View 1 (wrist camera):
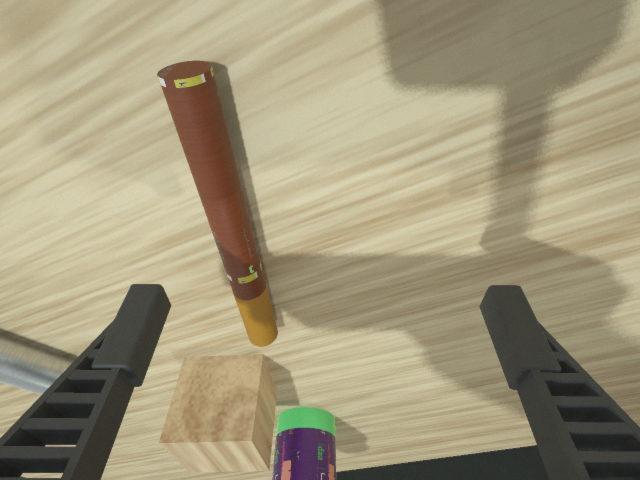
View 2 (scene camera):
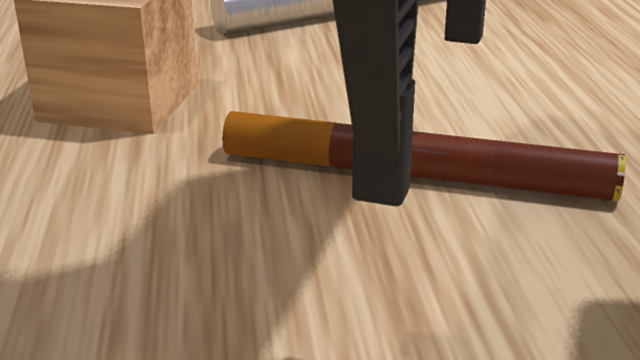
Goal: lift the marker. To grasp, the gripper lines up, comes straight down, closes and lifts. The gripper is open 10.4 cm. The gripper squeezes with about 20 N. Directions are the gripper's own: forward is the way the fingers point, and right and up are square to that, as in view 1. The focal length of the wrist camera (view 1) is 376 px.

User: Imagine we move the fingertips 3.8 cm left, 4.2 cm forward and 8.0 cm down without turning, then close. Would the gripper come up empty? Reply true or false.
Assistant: false
